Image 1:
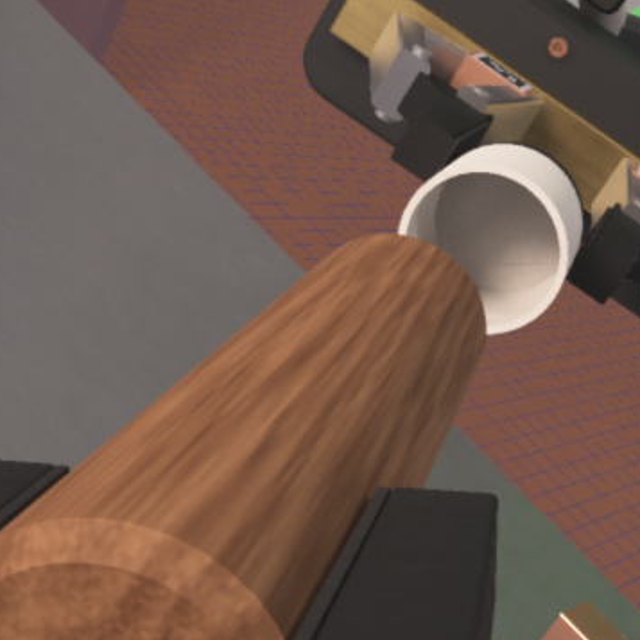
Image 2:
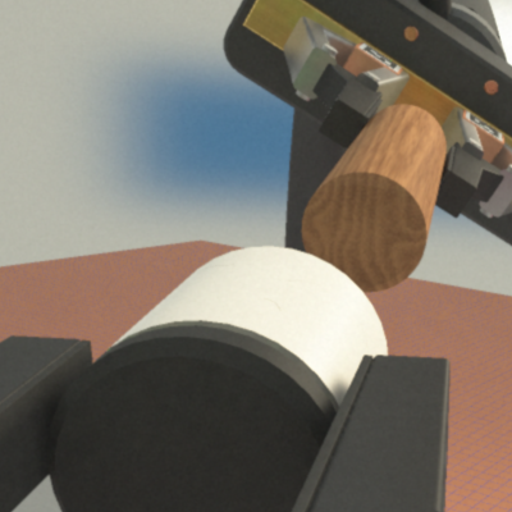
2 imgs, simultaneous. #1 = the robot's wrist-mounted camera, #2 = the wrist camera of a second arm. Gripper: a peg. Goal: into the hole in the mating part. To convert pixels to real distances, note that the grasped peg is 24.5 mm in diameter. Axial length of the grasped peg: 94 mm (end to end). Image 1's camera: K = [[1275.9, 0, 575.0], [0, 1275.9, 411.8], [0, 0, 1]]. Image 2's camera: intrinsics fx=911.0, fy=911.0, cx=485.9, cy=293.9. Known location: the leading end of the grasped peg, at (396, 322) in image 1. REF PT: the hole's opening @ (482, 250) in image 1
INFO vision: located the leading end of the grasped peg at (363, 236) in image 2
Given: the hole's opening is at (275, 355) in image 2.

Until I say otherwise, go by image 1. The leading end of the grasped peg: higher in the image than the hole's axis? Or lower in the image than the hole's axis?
higher
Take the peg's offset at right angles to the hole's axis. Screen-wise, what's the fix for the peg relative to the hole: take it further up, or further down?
Take it further down on the screen.
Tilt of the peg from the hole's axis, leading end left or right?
left
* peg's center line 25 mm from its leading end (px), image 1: (353, 379)
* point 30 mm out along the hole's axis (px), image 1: (449, 290)
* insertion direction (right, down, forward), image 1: [0.10, -0.32, 0.94]
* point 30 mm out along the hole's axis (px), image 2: (320, 285)
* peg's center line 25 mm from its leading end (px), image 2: (377, 204)
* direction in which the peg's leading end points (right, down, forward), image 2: [0.00, 0.34, -0.94]
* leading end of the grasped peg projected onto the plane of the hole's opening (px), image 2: (294, 349)
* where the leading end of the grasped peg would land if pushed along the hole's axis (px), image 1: (472, 237)
